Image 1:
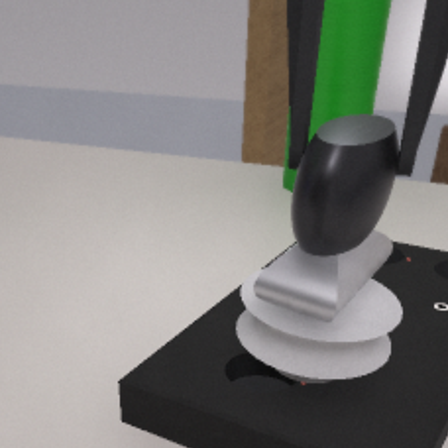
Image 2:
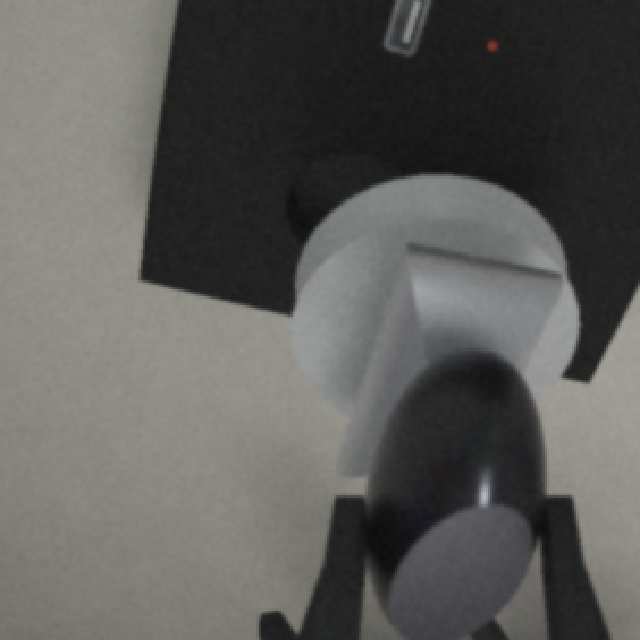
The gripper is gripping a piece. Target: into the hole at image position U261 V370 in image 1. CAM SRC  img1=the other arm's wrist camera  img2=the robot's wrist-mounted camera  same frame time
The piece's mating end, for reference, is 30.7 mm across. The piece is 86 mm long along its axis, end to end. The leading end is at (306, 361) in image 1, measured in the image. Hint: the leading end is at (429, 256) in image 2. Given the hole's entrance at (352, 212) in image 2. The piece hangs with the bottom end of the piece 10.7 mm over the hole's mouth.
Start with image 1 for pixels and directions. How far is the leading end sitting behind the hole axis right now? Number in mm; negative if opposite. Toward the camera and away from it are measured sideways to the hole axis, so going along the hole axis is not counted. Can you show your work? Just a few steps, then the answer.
Image 1: leading end at (306, 361), hole at (261, 370)
Image 2: leading end at (429, 256), hole at (352, 212)
Let g be the gap along the axis, d the offset away from image 1's camera, and s the offset to the right in image 1
s ≈ 17.3 mm
In image 1 it looks 5.0 mm out along the axis: 0.84 g + 0.53 d - 0.02 s = 5.0
In image 2 it looks 7.0 mm out along the axis: 0.53 g - 0.81 d - 0.24 s = 7.0
Solving: g = 10.7 mm, d = -6.8 mm
Answer: -6.8
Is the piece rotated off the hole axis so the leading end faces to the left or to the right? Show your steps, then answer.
Leading end at (306, 361)
50 mm back along its center line: (332, 240)
If it were straight, that would be at (322, 237)
The difference has a component of 10.2 px to the right
At about 2.99 px/mm, that's 10.2 / 2.99 = 3.4 mm
Its tail end leans asin(3.4 / 50) = 4° that way, so its leading end points to the left
Answer: left
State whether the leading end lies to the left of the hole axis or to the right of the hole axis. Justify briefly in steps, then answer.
Leading end at (306, 361), hole at (261, 370)
Gap along the axis ≈ 10.7 mm
Pushed straight in, it lands at (303, 383)
Its miss has a component of 43.1 px to the right
Scale that way ≈ 2.49 px/mm
Offset = 43.1 / 2.49 = 17.3 mm
Answer: right
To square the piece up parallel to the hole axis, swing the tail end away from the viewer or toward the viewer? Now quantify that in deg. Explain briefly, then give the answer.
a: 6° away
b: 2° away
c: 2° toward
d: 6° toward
Leading end at (306, 361)
50 mm back along its center line: (332, 240)
If it were straight, that would be at (322, 237)
The difference has a component of 2.1 px toward the viewer
At about 1.07 px/mm, that's 2.1 / 1.07 = 2.0 mm
Its tail end leans asin(2.0 / 50) = 2° that way, so its leading end points away from the viewer
Answer: b
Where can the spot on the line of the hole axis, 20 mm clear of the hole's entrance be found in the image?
(265, 328)
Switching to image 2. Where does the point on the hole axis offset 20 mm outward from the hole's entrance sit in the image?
(343, 261)
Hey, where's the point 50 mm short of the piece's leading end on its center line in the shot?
(443, 418)
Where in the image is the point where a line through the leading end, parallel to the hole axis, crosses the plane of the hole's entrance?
(430, 231)
